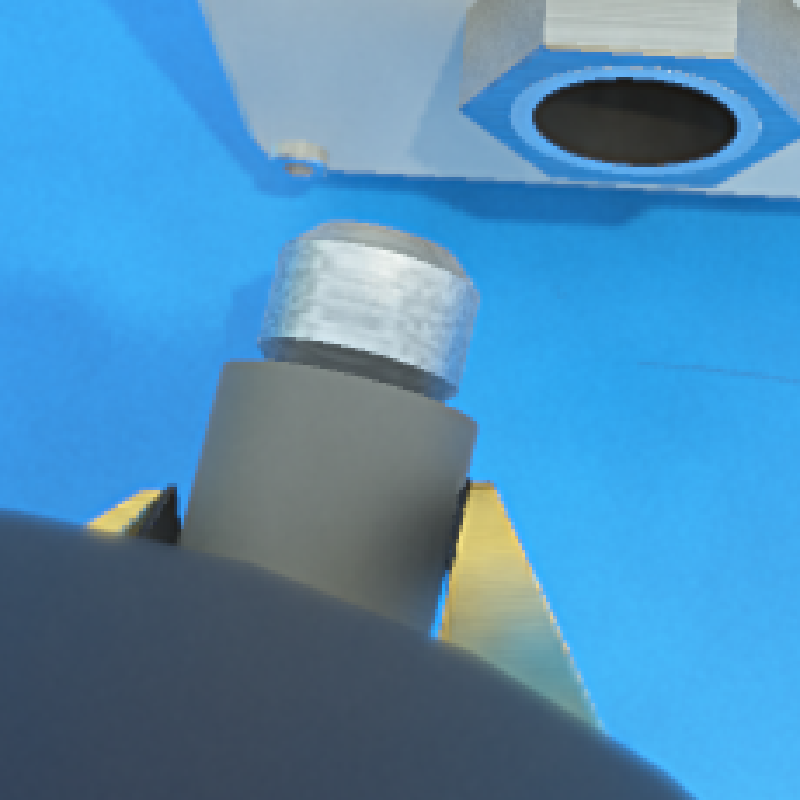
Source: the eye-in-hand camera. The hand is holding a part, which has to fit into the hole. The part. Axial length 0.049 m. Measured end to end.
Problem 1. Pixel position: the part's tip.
(387, 245)
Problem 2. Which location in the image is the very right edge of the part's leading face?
(456, 261)
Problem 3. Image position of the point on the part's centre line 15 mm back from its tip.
(348, 410)
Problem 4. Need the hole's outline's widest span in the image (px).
207
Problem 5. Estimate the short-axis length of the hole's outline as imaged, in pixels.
88
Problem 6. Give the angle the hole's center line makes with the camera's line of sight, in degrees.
65
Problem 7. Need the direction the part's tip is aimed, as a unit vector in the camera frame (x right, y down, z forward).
[0.22, -0.97, 0.13]
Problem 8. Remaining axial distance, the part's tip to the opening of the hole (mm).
12.1 mm
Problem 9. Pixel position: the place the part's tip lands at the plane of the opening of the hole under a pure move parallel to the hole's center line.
(399, 118)
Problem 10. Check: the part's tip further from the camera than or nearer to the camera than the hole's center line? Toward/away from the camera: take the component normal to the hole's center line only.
Further
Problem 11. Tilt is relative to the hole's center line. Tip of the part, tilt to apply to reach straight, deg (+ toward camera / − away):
-6°
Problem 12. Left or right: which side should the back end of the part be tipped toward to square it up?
Right
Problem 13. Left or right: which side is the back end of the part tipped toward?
Left
